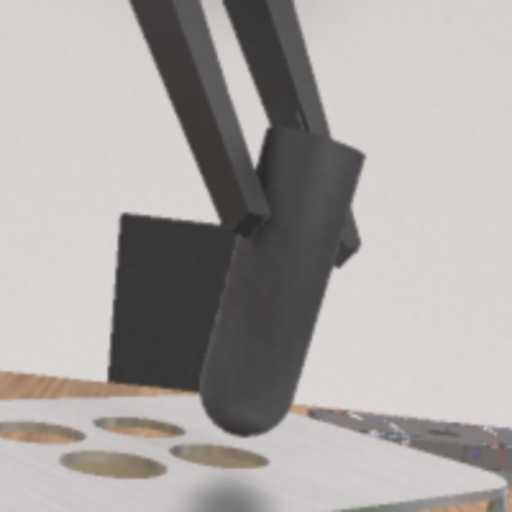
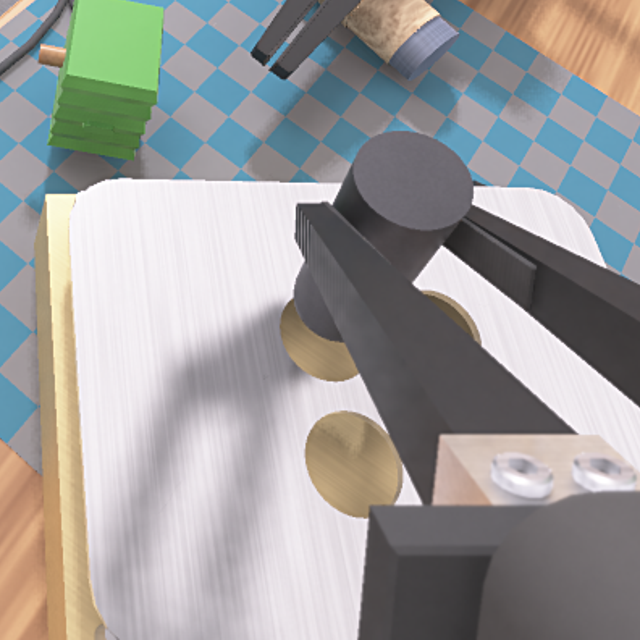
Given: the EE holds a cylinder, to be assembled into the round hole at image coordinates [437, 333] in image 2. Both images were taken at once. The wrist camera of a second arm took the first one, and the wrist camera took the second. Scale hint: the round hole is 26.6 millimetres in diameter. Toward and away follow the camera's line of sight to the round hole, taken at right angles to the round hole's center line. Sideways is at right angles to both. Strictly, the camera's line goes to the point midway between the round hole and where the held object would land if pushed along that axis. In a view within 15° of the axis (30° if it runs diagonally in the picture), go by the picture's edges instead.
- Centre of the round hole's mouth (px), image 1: (112, 464)
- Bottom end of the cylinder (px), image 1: (234, 434)
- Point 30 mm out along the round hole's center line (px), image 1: (123, 334)
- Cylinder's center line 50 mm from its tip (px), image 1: (291, 230)
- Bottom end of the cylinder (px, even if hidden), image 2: (329, 313)
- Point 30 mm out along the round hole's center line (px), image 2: (497, 294)
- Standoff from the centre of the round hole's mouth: 6.4 mm
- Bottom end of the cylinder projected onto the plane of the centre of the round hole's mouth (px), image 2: (320, 321)
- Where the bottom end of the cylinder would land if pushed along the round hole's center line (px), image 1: (230, 459)

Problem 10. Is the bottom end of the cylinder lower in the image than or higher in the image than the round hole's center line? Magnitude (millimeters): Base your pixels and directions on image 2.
Higher, 21.1 mm

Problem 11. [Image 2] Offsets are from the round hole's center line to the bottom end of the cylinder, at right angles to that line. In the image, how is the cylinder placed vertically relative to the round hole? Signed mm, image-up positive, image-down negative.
+21.1 mm

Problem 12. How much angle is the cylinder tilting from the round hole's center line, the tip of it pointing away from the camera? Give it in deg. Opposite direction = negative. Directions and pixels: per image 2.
6

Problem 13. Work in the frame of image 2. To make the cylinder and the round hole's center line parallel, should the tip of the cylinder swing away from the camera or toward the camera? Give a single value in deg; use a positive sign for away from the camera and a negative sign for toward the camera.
-6

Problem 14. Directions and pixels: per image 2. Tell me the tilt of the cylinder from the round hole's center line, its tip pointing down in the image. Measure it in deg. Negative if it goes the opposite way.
7

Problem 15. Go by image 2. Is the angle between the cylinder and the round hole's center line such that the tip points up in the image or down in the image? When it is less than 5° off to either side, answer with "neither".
Down

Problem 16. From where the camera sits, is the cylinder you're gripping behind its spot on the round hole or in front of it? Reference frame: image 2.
In front

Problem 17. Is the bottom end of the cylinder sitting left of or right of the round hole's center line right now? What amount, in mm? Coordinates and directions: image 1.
Right, 29.0 mm

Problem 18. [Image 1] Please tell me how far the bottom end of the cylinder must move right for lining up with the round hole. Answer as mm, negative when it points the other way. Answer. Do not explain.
-29.0
